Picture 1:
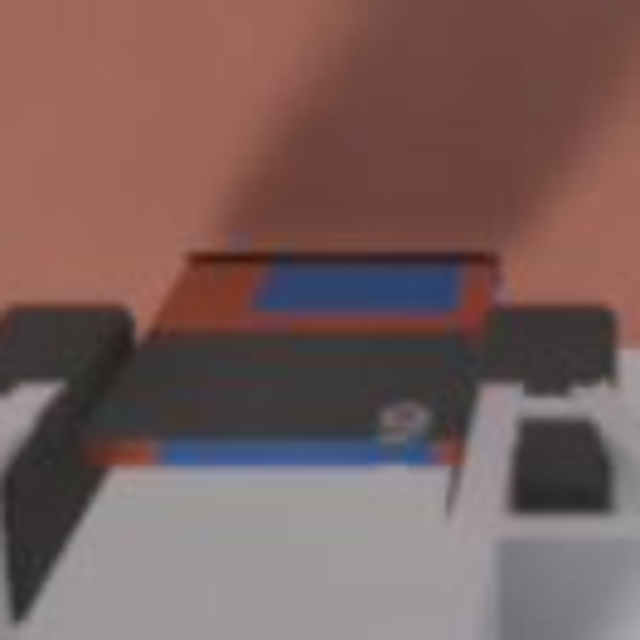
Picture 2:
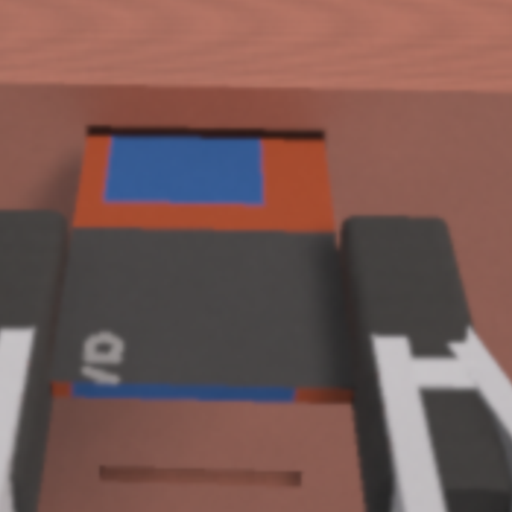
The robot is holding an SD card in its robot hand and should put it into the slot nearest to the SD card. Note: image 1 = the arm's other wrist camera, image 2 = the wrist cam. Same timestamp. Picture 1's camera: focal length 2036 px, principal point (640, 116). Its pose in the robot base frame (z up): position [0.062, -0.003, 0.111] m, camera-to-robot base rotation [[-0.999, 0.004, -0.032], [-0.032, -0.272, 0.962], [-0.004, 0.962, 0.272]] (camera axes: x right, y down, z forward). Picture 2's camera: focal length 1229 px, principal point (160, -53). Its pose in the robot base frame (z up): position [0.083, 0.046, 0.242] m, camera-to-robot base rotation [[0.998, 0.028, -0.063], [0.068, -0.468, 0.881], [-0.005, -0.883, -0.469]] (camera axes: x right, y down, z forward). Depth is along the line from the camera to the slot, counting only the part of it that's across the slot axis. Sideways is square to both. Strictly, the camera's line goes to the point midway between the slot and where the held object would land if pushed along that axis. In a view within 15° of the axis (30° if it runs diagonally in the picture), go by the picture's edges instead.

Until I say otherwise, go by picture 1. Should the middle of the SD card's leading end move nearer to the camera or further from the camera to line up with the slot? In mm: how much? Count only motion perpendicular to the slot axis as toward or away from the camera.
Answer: 0 mm

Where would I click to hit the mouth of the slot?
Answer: (344, 269)

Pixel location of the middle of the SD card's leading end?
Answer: (342, 276)

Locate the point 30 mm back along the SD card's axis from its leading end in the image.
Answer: (278, 440)

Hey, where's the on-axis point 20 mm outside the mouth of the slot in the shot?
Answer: (304, 370)

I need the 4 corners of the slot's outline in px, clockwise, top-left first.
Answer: (185, 252), (502, 253), (503, 287), (187, 286)

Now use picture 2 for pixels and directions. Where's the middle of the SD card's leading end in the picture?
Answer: (205, 146)

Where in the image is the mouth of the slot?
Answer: (205, 138)

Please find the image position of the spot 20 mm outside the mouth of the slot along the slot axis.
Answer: (203, 275)

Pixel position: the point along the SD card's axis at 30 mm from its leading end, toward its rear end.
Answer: (201, 373)

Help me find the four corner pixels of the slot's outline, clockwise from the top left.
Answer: (84, 125), (326, 129), (325, 152), (85, 147)

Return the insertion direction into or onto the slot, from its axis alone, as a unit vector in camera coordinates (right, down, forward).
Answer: [0.04, -0.47, 0.88]

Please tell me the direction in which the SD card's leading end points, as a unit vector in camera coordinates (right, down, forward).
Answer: [0.04, -0.47, 0.88]

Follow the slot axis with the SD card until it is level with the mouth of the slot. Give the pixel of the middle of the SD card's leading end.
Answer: (205, 138)

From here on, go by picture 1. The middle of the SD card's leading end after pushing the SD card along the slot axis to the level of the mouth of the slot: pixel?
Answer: (344, 270)
